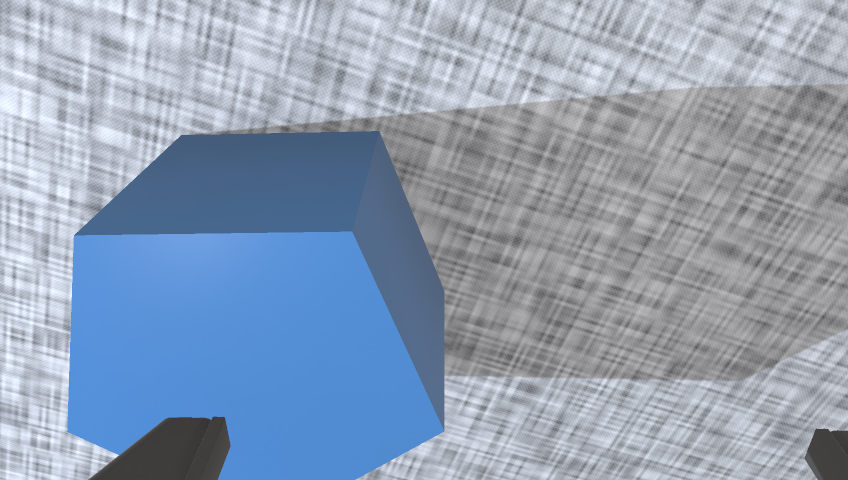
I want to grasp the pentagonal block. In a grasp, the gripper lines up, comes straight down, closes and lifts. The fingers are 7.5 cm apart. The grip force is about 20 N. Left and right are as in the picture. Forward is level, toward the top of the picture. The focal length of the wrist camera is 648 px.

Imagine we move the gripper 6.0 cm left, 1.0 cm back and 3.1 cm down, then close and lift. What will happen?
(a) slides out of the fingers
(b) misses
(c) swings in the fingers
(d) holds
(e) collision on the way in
e

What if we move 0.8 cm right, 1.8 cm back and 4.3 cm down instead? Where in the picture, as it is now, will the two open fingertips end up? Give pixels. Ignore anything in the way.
(342, 343) and (717, 349)

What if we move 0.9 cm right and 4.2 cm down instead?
(342, 267) and (747, 273)
